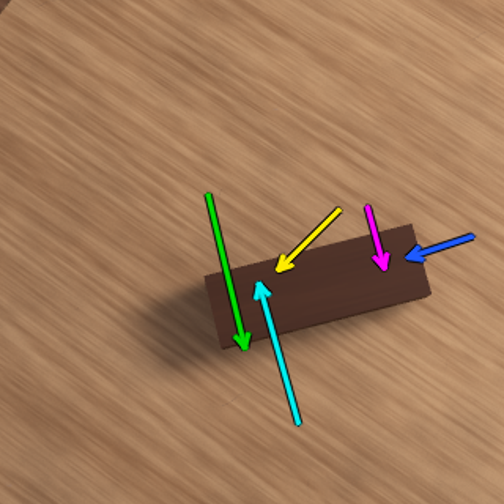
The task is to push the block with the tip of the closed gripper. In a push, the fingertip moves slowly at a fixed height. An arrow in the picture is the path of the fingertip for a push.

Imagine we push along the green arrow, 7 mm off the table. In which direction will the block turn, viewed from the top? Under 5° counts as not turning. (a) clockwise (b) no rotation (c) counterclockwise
c
